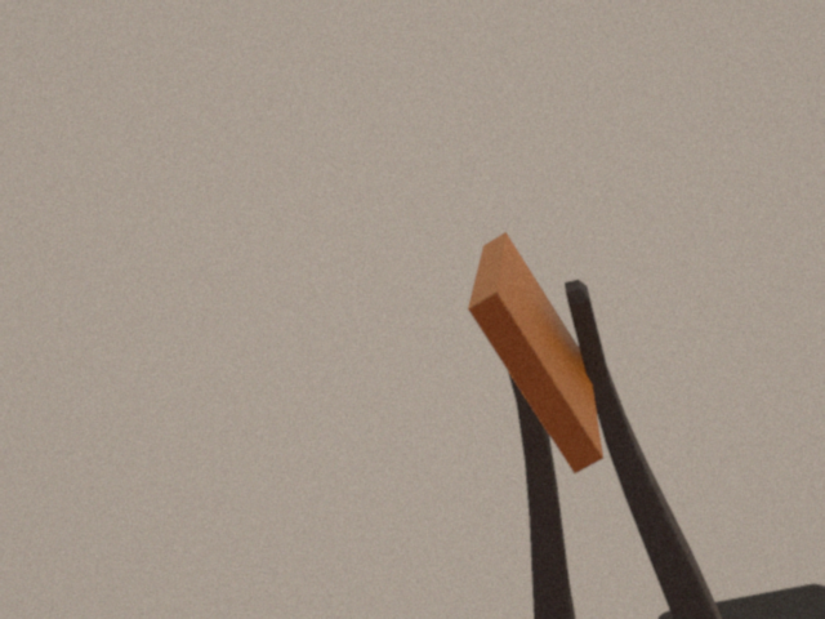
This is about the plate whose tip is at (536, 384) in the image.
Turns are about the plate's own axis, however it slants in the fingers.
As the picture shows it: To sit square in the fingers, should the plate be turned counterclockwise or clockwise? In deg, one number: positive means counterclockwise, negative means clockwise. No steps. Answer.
-17
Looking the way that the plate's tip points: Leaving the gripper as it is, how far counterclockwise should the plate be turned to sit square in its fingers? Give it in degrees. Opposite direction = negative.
+17
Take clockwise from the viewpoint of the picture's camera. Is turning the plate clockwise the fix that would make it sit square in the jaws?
yes
